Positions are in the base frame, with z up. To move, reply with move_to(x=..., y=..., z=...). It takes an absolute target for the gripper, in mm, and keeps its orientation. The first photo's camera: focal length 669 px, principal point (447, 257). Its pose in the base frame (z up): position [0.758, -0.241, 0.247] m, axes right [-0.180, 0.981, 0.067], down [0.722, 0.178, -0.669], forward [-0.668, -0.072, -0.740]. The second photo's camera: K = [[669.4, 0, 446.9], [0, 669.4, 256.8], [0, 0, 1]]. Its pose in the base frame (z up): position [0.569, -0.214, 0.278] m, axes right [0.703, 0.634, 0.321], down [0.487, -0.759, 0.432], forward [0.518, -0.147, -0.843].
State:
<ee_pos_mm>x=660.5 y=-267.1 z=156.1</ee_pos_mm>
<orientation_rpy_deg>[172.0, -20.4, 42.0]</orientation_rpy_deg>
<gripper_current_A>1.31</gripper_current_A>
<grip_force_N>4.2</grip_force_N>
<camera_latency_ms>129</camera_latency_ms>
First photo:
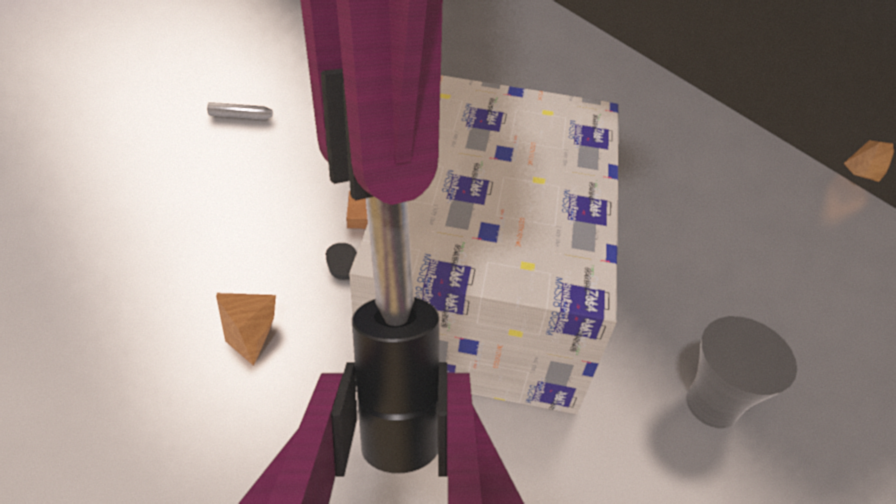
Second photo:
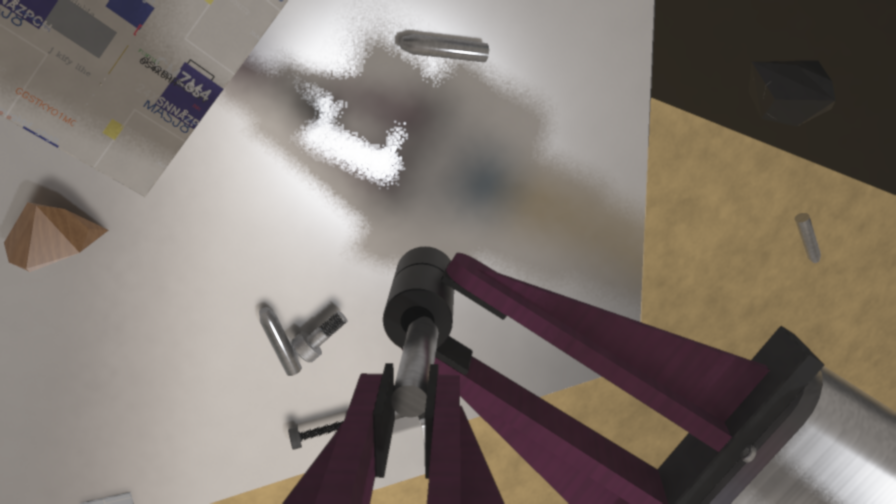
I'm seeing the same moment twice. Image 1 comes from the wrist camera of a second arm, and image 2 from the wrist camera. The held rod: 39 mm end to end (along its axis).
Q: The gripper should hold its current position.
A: move_to(x=660.5, y=-267.1, z=156.1)
